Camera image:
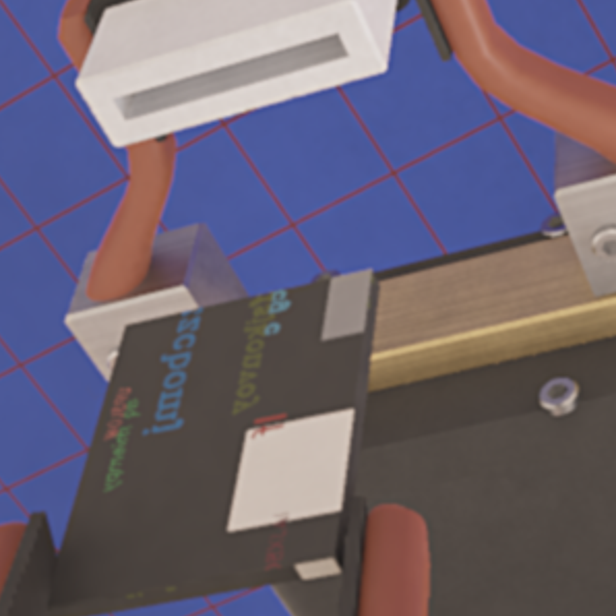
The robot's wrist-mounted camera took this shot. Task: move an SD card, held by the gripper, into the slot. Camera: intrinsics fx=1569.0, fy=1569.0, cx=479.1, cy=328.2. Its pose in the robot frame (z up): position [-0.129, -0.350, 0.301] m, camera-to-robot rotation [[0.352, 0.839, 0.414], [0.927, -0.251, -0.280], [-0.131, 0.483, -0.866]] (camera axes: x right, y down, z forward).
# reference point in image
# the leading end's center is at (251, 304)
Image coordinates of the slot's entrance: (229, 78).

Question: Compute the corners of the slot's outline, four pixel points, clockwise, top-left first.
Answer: (111, 98), (338, 32), (349, 56), (125, 121)
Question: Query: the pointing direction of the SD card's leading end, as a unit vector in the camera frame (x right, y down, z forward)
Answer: [0.04, -0.68, 0.73]
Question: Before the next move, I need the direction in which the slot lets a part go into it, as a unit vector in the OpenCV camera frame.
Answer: [0.04, -0.68, 0.73]
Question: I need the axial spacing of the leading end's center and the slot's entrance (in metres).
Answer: 0.0260 m
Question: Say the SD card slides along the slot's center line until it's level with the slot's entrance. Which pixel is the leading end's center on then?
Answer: (288, 133)
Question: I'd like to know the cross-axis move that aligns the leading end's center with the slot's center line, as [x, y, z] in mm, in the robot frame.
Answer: [-7.9, -2.5, 2.0]
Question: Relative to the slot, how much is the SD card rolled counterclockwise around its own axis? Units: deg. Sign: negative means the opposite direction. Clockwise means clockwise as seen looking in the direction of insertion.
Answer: -2
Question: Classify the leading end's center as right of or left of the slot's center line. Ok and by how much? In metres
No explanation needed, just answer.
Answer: right, 0.0070 m
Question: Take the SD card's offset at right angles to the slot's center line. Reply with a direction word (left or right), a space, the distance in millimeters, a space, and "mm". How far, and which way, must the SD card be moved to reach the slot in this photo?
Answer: left 7.0 mm
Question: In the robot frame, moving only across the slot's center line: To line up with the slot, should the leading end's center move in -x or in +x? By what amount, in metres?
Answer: -x, 0.0079 m
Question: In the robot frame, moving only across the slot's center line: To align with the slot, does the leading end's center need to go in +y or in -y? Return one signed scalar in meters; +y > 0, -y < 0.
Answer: -0.0025
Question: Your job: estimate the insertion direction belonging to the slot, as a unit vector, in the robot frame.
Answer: [-0.25, 0.00, -0.97]
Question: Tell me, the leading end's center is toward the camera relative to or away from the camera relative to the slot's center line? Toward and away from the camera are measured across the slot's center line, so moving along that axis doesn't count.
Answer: away
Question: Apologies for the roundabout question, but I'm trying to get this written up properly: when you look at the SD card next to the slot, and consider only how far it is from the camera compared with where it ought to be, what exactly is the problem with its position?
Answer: It's too far from the camera
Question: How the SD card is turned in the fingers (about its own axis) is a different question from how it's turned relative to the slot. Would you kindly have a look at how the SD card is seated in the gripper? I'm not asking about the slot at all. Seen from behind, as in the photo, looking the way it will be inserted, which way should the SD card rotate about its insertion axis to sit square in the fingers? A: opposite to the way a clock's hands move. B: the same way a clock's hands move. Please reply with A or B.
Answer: B
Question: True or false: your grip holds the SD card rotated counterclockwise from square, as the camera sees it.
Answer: True
